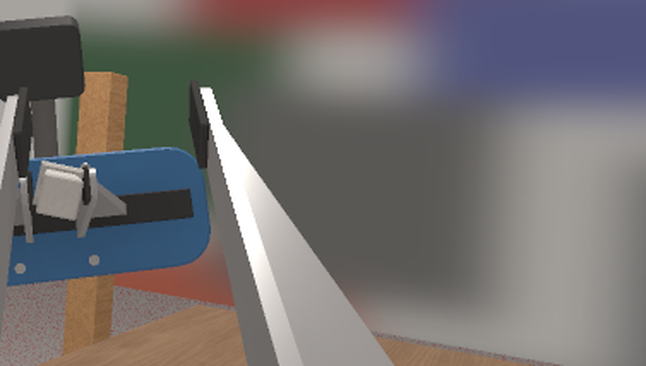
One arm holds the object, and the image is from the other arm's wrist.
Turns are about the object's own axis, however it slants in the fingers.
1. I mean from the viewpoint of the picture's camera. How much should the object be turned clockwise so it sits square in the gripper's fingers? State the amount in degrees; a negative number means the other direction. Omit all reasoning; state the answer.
-17
